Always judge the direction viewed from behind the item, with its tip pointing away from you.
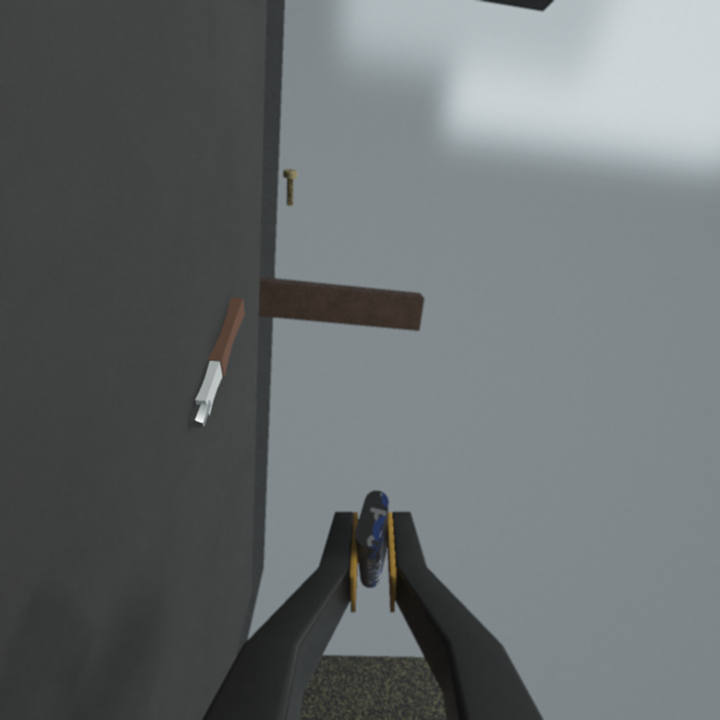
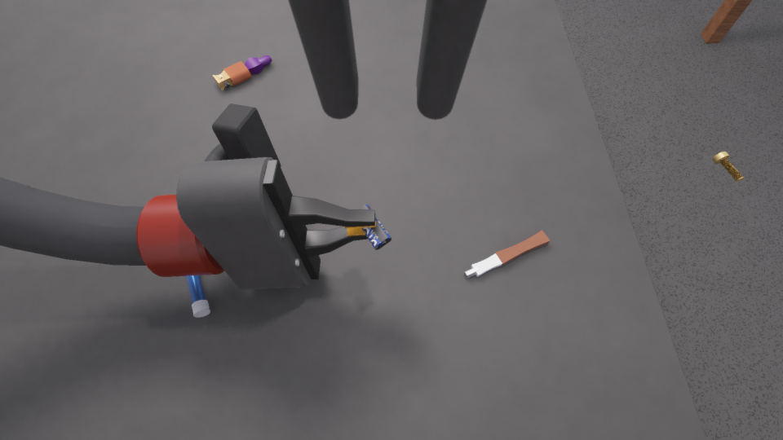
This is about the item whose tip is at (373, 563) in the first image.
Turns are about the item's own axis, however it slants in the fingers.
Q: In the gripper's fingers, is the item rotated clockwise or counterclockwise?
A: Clockwise
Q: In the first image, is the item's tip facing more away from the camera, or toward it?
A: Away
